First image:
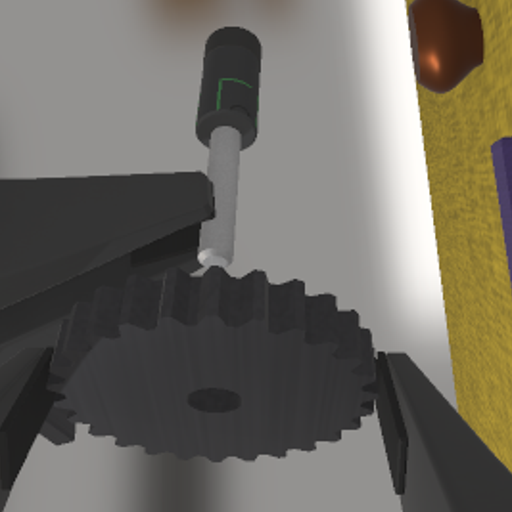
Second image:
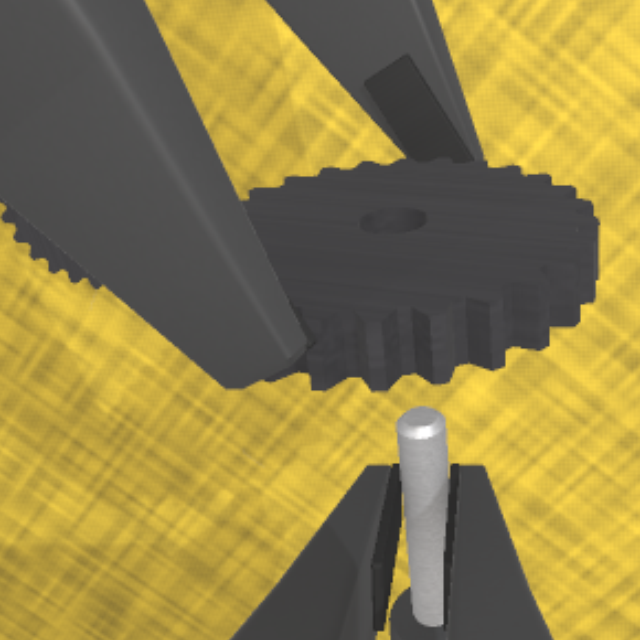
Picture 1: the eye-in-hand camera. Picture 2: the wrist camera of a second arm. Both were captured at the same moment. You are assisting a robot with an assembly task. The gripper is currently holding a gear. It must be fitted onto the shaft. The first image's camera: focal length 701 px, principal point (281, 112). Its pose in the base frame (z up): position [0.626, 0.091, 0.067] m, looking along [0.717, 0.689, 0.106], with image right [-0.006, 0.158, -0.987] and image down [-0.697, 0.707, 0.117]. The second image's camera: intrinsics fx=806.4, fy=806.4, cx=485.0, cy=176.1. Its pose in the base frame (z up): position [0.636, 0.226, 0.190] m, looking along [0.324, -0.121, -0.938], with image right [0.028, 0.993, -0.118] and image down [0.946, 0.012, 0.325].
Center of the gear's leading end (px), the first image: (217, 354)
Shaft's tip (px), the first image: (215, 262)
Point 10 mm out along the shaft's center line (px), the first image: (211, 308)
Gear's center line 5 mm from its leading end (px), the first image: (215, 382)
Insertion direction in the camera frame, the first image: [0.00, -0.69, 0.72]
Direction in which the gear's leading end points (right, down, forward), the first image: [0.00, -0.69, 0.72]
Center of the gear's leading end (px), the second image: (397, 276)
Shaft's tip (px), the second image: (420, 416)
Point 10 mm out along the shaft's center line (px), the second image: (415, 353)
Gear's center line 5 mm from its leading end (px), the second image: (395, 241)
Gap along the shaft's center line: 20.3 mm
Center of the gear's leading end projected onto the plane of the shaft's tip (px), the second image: (408, 405)
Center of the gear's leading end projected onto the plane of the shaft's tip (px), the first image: (225, 255)
